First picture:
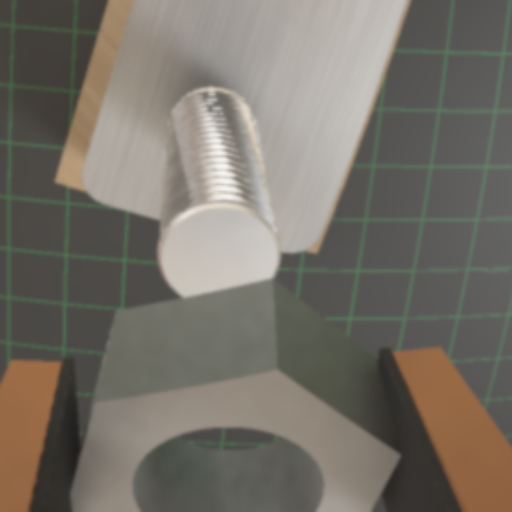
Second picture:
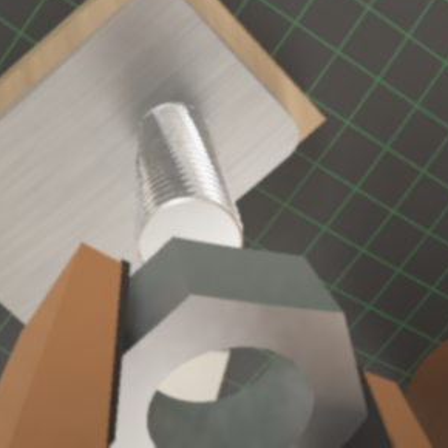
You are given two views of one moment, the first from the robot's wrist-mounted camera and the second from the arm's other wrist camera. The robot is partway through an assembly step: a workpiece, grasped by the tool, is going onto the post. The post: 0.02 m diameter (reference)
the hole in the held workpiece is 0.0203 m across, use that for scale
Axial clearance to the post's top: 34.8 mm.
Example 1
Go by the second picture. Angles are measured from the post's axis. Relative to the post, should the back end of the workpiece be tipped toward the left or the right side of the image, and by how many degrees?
Toward the left side, 4.7 degrees
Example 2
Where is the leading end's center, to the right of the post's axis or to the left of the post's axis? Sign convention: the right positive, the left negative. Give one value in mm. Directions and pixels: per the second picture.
0.3
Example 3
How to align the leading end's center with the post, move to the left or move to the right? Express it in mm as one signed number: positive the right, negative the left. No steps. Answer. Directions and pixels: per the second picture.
-0.3
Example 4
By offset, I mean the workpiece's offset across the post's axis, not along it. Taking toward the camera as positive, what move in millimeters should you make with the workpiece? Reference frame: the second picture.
-1.1 mm
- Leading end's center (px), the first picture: (230, 394)
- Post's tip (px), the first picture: (219, 258)
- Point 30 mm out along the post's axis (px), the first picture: (225, 366)
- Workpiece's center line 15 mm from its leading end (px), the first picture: (228, 479)
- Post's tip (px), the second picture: (190, 245)
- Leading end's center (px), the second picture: (208, 345)
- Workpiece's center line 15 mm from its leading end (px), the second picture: (228, 405)
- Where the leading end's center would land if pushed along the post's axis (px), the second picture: (191, 240)
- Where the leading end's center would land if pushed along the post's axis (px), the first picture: (222, 264)
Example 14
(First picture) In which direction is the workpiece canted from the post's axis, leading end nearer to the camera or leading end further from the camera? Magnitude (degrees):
Nearer, 3.9°
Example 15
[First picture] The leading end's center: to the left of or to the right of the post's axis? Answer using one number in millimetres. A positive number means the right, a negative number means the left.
0.4
